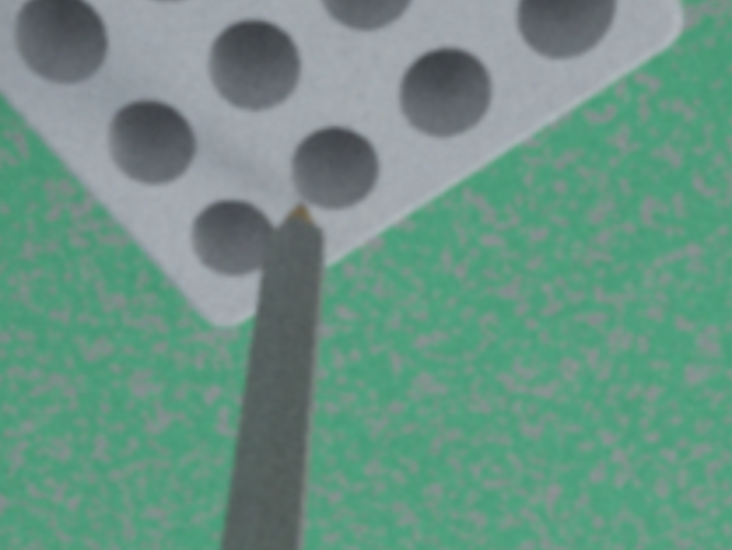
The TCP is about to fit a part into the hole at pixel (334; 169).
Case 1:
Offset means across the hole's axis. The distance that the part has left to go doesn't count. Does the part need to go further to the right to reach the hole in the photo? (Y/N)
Y
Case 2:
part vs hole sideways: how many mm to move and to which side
4.3 mm, right
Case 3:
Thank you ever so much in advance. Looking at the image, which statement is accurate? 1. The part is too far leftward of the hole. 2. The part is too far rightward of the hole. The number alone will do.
1
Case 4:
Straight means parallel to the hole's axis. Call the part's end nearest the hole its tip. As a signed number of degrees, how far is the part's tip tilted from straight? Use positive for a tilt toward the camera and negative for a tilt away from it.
-7.8°
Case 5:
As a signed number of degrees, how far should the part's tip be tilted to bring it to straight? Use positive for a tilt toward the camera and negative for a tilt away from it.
+7.8°
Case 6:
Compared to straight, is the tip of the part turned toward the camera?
No
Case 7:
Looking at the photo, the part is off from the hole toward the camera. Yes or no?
No
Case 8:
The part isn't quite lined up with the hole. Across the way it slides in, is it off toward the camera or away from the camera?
away
